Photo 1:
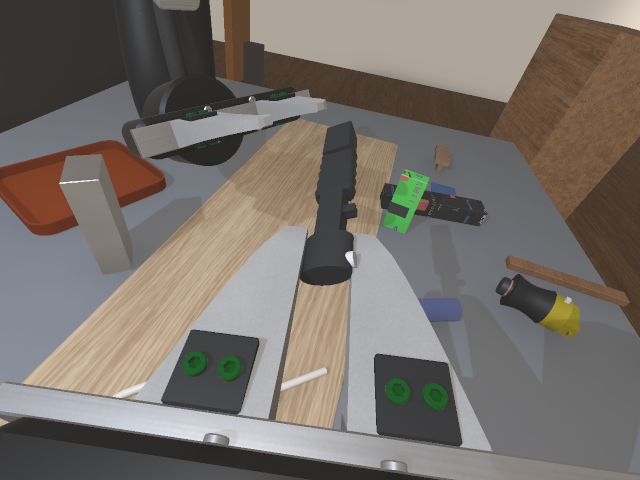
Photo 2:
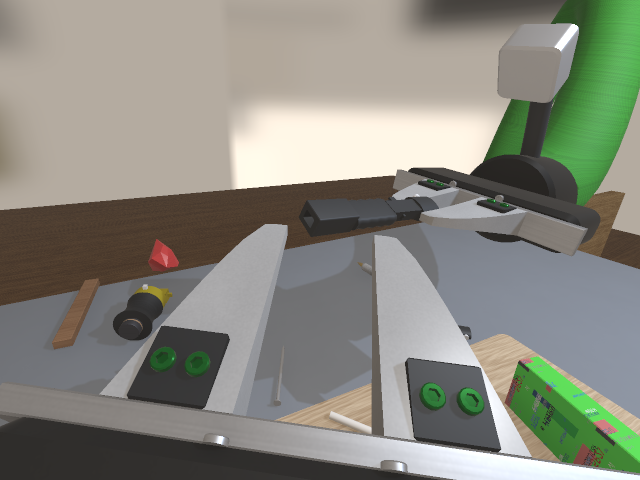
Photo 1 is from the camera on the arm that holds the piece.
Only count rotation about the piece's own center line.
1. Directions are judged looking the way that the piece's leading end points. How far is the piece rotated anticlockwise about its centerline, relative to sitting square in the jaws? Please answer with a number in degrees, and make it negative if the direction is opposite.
24
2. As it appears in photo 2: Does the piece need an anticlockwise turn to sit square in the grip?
yes
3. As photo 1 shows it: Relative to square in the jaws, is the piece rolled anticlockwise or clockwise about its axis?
anticlockwise
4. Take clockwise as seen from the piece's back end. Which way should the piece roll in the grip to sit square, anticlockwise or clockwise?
clockwise
